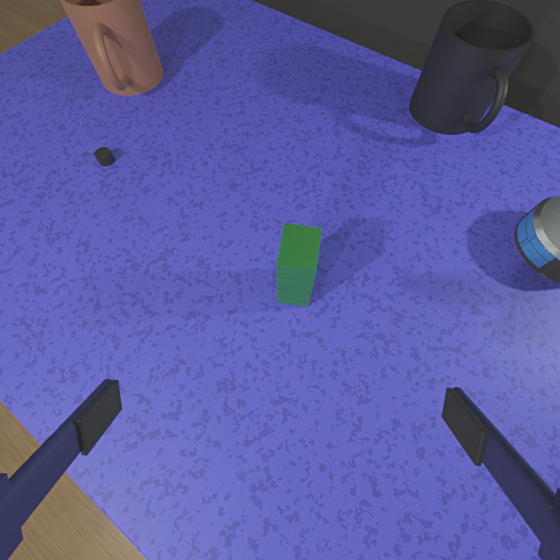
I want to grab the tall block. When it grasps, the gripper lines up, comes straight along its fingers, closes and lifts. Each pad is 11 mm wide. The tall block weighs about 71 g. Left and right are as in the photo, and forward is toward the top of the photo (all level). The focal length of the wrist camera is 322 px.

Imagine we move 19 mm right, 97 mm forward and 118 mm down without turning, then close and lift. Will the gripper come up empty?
No

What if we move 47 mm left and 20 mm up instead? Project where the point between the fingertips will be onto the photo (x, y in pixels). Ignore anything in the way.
(109, 391)

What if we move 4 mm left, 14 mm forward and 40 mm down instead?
(272, 373)

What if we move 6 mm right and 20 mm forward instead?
(299, 337)

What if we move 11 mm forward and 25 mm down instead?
(281, 373)
